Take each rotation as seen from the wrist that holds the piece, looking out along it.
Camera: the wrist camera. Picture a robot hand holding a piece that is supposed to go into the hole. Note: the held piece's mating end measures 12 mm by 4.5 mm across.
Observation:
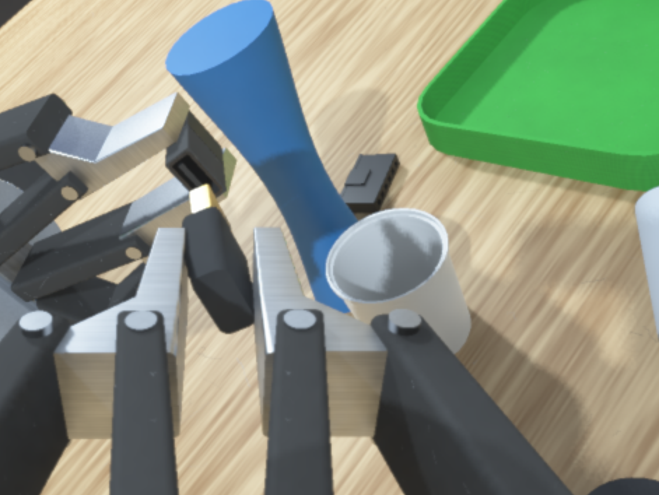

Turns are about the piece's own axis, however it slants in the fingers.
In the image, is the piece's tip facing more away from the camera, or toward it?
Away
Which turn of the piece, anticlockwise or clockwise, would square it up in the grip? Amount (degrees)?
Clockwise, 24.1°
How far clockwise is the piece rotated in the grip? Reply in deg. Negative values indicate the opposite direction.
-24.1
